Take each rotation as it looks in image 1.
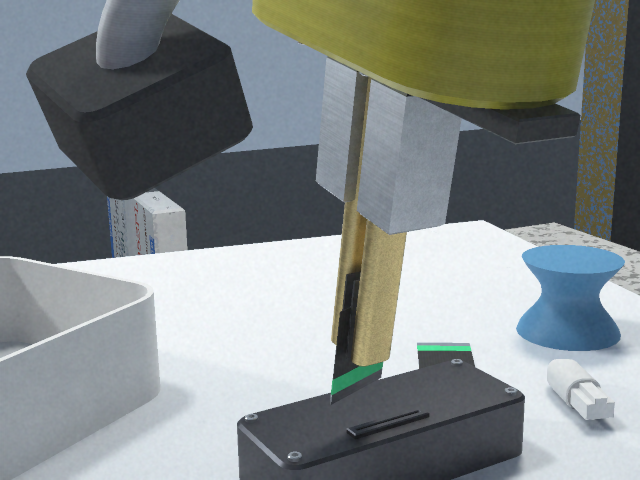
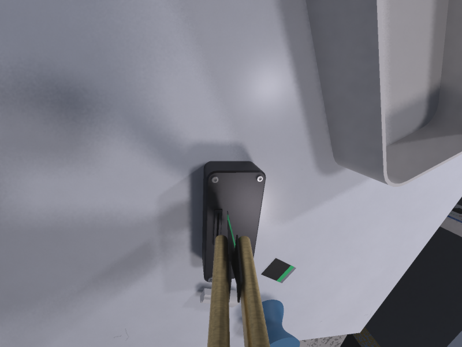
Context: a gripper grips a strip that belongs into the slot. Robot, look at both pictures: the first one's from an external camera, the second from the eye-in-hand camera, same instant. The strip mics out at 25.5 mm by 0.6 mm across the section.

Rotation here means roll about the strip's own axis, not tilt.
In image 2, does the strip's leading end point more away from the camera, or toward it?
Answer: Away

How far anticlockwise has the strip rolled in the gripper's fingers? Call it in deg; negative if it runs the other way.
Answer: +16

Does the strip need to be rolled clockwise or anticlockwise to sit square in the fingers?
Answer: Clockwise
